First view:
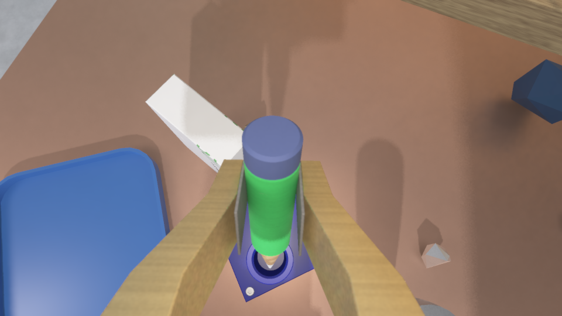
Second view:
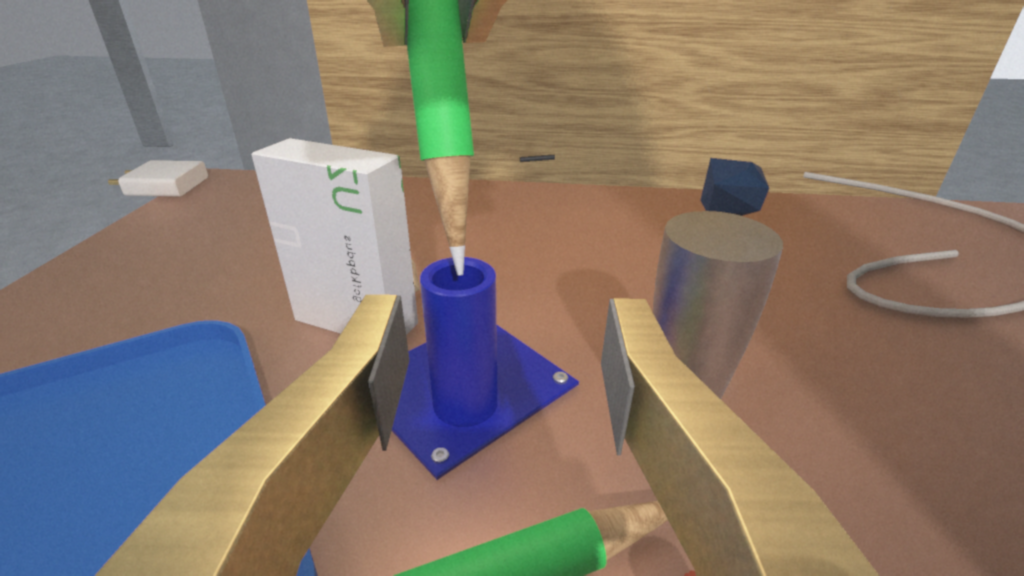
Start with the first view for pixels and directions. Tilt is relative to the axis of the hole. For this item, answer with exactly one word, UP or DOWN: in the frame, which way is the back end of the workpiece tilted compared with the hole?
UP
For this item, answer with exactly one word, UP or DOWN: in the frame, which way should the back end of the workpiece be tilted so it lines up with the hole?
DOWN
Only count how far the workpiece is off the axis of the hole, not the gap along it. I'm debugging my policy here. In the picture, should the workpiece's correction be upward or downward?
Upward
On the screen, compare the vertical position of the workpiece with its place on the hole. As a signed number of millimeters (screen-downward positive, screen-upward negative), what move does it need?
-4 mm
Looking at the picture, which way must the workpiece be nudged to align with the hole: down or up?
Up
